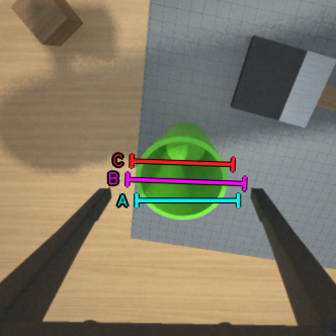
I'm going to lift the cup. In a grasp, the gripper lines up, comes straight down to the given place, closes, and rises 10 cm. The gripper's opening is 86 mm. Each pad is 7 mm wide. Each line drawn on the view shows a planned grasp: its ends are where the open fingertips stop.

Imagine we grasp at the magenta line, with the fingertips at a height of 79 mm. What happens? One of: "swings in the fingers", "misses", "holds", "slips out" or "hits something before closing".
holds
